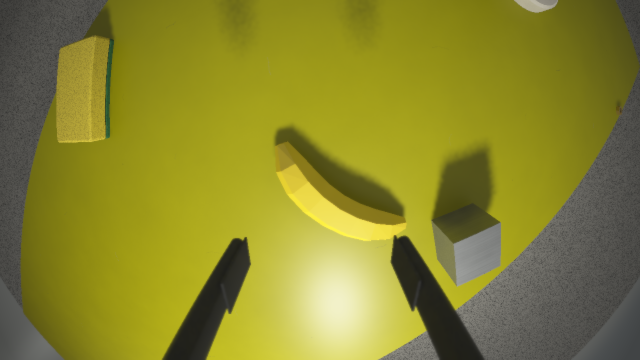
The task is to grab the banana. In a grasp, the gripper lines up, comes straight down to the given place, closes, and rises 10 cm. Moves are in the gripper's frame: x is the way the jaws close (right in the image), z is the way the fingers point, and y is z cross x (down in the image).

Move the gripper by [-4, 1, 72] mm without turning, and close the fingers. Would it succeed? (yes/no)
no

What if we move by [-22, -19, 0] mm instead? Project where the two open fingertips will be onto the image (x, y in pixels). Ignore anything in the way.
[202, 215] and [348, 215]

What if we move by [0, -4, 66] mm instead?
[270, 199] and [368, 197]

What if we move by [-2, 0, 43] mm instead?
[262, 216] and [371, 215]

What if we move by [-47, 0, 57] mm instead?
[207, 208] and [302, 208]

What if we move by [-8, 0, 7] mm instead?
[238, 243] and [374, 243]

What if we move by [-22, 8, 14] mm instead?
[220, 248] and [345, 250]

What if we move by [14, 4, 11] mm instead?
[280, 246] and [410, 242]

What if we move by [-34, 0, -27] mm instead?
[164, 276] and [324, 287]
